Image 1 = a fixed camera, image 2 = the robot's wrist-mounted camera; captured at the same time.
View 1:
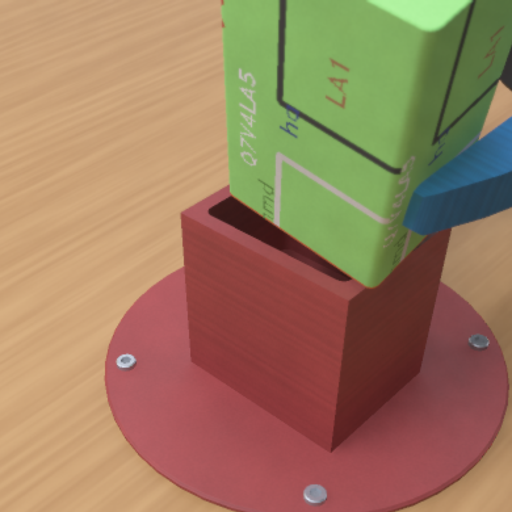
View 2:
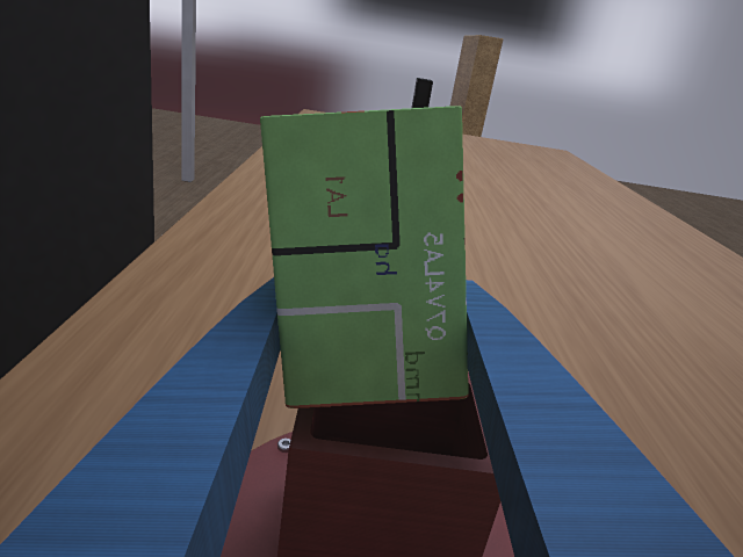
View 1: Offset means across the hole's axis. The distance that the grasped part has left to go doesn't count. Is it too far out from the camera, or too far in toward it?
Too far in toward the camera, 4.7 mm.

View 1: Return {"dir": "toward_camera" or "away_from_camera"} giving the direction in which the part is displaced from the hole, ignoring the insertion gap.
{"dir": "toward_camera"}

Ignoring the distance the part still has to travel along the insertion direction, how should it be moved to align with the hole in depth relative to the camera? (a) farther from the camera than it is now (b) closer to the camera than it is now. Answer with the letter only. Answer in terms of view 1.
a

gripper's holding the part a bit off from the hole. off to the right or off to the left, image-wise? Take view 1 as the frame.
to the right

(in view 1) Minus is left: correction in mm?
-6.8 mm

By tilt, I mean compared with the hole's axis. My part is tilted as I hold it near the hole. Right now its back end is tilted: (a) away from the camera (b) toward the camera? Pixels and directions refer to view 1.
b

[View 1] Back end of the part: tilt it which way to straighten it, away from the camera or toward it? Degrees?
Away from the camera, 18°

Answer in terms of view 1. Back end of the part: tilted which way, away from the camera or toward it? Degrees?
Toward the camera, 18°
